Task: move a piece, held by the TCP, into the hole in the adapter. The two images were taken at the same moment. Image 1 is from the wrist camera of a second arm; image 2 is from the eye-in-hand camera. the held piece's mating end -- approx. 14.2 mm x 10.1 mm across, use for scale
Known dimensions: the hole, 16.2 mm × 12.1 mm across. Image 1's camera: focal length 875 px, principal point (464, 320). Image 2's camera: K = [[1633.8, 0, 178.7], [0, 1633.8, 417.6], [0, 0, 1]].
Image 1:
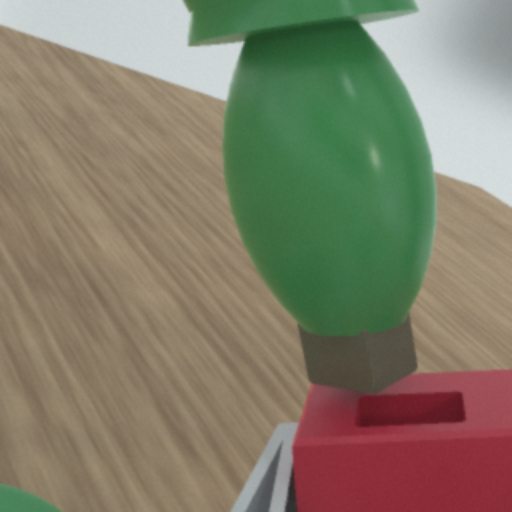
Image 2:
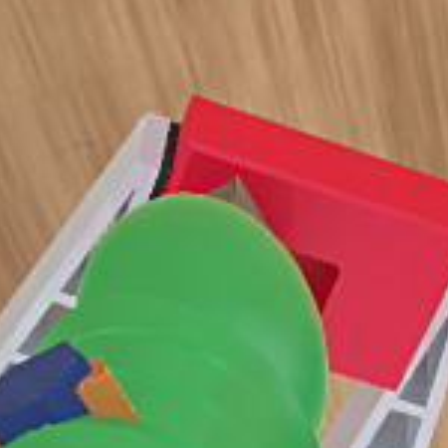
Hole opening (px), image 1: (410, 408)
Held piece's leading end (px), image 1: (363, 377)
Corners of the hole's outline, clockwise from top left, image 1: (359, 395), (462, 391), (466, 422), (353, 427)
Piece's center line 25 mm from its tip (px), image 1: (335, 219)
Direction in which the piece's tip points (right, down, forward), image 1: [0.13, 0.95, 0.29]
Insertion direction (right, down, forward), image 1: [0.03, 0.96, 0.29]
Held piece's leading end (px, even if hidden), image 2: (232, 239)
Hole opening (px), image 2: (267, 286)
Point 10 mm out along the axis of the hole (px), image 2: (268, 324)
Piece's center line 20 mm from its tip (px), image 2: (214, 309)
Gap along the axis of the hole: 2.9 mm
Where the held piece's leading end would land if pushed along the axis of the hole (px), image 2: (232, 229)
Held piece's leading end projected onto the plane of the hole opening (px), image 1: (364, 394)

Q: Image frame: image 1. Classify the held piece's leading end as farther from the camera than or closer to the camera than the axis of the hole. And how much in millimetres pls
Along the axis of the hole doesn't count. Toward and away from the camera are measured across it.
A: 6.7 mm farther

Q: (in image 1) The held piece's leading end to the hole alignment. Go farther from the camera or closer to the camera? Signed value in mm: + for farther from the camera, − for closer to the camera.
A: -6.7

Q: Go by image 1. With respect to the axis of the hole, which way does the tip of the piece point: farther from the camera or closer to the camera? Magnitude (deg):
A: 1° closer

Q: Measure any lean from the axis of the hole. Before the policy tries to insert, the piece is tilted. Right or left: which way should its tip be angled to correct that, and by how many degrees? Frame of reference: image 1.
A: Left, 6 degrees

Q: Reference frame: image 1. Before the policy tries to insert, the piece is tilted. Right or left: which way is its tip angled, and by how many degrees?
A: Right, 6 degrees

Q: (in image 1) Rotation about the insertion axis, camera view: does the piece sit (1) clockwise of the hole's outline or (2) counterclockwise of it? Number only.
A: 1
